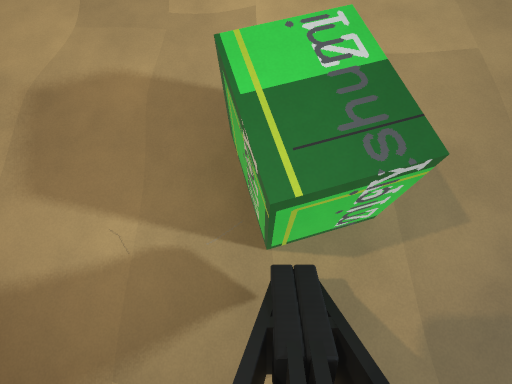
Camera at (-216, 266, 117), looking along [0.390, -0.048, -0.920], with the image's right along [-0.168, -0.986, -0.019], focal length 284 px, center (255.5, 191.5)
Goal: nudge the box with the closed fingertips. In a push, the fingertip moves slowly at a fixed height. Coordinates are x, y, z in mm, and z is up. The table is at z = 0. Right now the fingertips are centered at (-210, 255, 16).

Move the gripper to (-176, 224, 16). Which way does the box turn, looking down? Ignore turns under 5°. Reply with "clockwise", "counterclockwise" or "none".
counterclockwise
